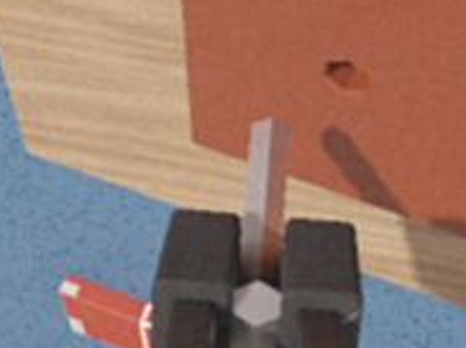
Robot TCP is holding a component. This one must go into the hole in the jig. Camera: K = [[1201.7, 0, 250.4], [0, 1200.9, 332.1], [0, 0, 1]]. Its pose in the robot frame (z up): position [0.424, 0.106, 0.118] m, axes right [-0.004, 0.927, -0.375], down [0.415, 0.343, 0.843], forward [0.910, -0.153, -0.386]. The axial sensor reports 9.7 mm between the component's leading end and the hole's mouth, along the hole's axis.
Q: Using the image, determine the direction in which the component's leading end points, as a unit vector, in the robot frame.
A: [0.15, -0.31, -0.94]
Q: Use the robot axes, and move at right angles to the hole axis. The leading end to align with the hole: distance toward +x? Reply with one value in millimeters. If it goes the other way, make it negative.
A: 0
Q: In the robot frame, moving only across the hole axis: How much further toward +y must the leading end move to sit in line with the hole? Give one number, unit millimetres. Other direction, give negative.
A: 5
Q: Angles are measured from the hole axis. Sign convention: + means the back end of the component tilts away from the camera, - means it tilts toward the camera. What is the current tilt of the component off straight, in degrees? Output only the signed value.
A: -13
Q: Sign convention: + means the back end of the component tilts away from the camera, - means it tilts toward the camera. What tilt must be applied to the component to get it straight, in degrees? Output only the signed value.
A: +13
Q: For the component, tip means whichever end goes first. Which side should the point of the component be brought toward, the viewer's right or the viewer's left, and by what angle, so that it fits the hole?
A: The viewer's right, 16°
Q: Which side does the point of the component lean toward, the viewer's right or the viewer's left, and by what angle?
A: The viewer's left, 16°
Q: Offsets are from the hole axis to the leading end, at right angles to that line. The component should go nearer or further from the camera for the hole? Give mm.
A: Nearer, 1 mm.
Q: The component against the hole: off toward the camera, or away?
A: away
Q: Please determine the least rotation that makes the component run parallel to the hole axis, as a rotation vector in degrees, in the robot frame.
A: [18, 9, 0]
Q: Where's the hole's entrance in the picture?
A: [345, 77]
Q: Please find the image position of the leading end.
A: [270, 131]
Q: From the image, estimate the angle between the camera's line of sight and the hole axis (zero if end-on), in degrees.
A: 55
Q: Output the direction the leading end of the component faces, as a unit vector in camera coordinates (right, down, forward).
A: [0.07, -0.83, 0.55]
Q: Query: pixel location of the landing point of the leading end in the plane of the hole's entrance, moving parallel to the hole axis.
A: [302, 64]
